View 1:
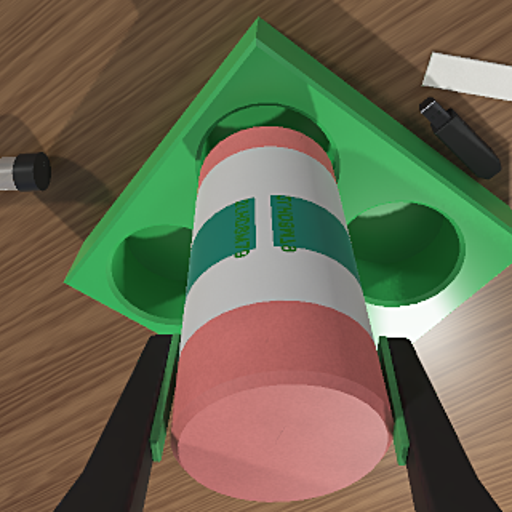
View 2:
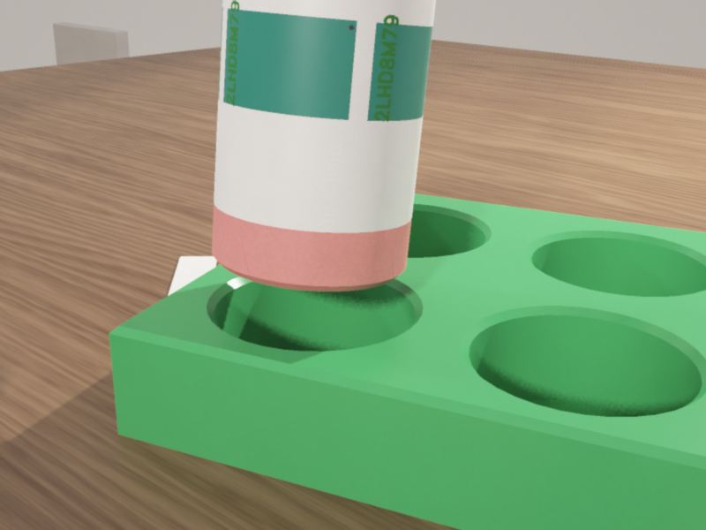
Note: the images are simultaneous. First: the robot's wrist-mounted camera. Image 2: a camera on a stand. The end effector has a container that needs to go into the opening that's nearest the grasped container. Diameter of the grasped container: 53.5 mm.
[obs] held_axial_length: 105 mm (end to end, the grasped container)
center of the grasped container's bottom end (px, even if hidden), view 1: [266, 181]
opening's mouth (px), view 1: [267, 169]
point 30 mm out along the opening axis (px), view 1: [265, 210]
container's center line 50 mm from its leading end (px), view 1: [272, 274]
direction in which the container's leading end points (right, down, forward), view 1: [-0.04, -0.52, 0.85]
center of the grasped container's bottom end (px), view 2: [309, 262]
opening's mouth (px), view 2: [315, 302]
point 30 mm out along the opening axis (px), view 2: [315, 200]
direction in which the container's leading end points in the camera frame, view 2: [-0.09, 0.95, 0.28]
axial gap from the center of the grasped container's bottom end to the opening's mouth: 12 mm
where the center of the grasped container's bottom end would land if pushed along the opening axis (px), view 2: [309, 303]
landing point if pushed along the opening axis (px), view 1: [267, 165]
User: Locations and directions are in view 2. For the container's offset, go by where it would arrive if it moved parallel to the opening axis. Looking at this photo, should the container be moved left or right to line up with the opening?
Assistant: It should be moved right.
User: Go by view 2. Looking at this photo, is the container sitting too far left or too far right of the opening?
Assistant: It's sitting too far left.
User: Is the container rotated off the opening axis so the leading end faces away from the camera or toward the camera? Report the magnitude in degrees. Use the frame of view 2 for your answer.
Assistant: toward, 4°
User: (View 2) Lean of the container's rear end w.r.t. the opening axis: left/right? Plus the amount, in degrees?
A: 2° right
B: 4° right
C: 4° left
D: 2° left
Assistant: B
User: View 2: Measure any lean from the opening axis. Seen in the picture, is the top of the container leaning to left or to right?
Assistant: right
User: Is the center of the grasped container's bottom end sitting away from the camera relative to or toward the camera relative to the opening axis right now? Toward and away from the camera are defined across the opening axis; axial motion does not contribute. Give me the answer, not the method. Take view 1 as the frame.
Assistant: toward
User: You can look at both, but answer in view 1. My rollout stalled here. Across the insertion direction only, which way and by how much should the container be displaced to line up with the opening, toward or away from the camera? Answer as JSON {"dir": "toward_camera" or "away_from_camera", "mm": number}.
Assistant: {"dir": "away_from_camera", "mm": 2}
